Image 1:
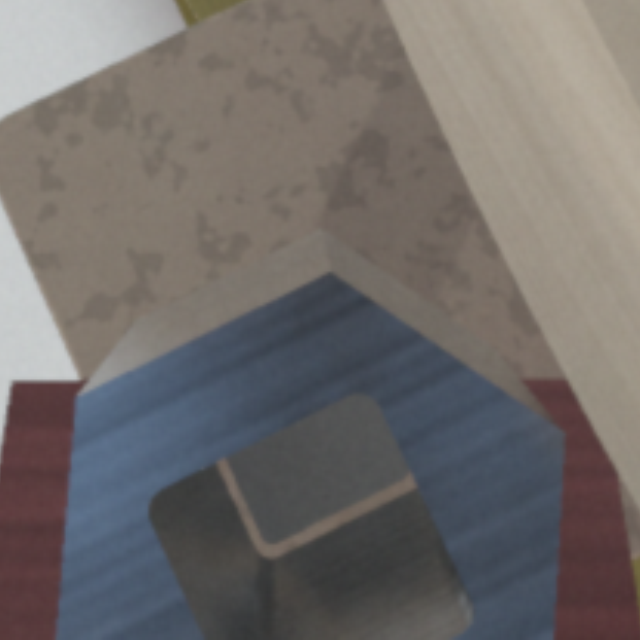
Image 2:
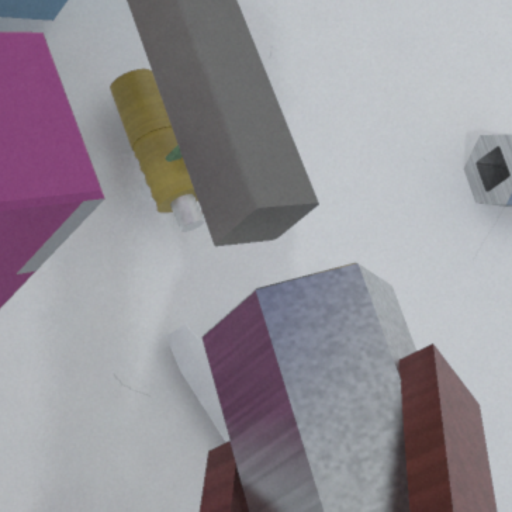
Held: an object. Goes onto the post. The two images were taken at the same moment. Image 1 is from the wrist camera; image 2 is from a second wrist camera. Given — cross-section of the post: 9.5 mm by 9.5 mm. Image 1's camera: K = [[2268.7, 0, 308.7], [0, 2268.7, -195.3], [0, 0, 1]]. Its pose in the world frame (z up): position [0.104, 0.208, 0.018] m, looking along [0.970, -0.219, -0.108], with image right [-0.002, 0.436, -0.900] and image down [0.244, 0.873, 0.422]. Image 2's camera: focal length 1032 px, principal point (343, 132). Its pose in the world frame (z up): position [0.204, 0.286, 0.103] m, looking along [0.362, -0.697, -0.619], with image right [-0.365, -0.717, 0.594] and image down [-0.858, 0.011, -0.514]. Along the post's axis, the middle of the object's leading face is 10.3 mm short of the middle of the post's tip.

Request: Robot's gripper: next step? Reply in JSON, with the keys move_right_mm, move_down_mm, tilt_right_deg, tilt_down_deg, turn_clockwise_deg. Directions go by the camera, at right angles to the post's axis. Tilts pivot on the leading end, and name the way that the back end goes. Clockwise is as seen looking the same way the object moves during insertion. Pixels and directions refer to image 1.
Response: {"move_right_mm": -0.1, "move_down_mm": 0.1, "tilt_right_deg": 0, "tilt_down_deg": -6, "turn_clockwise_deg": 0}
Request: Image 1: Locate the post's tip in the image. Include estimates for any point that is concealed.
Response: (305, 434)
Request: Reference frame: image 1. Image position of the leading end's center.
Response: (306, 436)
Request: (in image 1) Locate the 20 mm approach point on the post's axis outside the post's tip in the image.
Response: (305, 444)
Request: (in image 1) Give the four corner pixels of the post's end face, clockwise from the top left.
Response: (196, 395), (342, 322), (414, 473), (266, 549)
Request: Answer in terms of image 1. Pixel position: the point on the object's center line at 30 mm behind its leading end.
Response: (309, 540)
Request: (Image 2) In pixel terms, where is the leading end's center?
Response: (298, 308)
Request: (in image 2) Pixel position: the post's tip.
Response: (267, 224)
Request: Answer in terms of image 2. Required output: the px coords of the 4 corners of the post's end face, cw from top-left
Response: (211, 247), (257, 207), (321, 202), (275, 240)
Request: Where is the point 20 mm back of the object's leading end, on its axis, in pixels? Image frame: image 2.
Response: (357, 487)
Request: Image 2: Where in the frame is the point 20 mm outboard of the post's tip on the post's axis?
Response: (330, 391)
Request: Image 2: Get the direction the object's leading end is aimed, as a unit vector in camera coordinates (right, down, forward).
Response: [-0.32, -0.83, 0.46]
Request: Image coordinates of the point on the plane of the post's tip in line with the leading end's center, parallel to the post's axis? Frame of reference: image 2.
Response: (267, 225)
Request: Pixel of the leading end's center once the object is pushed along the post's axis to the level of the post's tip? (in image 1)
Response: (306, 431)
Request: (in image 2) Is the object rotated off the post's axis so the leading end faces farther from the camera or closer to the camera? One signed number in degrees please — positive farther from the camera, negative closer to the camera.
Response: 6
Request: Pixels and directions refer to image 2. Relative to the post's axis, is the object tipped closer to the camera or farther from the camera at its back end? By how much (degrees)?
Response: closer, 6 deg
